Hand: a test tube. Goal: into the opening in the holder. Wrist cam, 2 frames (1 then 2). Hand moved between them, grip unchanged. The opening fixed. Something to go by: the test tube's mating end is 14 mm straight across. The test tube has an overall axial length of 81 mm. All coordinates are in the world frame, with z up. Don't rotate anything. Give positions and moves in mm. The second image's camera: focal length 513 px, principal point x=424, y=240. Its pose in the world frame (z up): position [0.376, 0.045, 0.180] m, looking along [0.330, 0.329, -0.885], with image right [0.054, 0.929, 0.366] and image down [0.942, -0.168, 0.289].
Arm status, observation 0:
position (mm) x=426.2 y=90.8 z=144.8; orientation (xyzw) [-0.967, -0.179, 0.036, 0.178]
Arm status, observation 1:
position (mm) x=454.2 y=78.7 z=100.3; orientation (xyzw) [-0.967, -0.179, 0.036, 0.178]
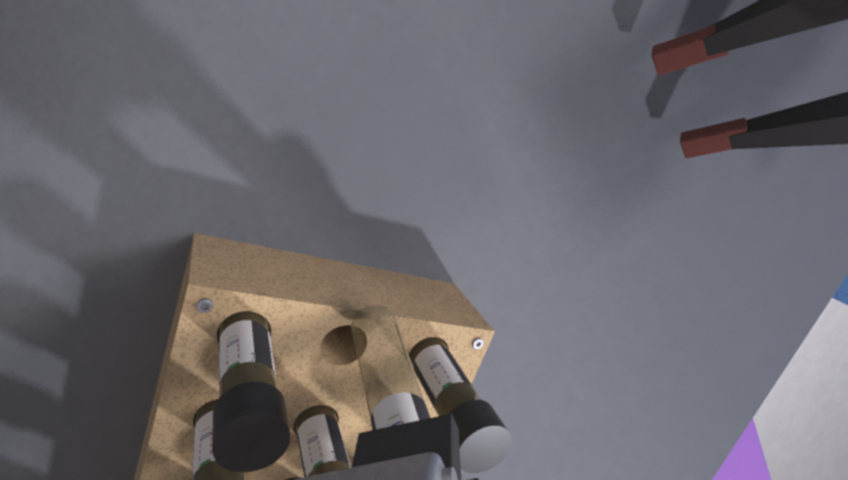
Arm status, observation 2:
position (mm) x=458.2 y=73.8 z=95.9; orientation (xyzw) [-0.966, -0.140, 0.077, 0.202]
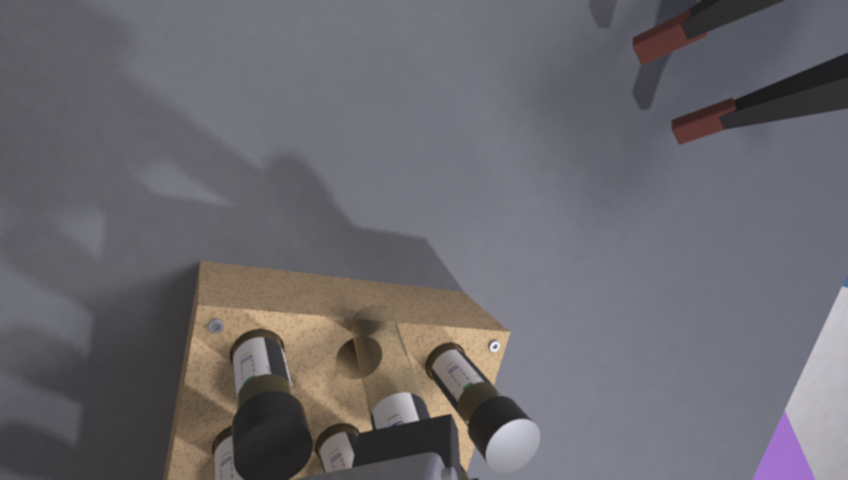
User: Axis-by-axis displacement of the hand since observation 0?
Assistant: x=32.0 y=-17.0 z=-48.9

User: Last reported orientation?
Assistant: [-0.966, -0.140, 0.077, 0.202]

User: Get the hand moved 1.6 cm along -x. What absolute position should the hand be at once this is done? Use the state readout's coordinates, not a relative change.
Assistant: x=442.2 y=73.8 z=95.9
